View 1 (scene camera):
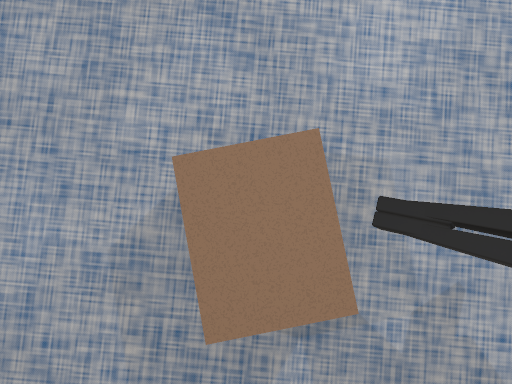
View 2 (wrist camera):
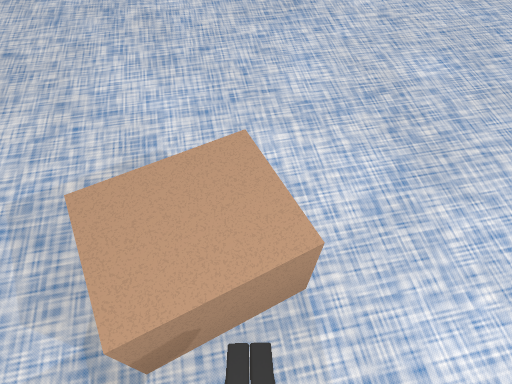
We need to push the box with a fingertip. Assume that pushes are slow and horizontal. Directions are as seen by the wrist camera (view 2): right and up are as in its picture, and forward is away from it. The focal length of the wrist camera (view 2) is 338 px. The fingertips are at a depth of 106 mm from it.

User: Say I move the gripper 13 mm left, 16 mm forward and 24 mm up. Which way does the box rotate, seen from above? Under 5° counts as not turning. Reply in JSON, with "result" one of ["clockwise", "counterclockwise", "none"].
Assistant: {"result": "none"}
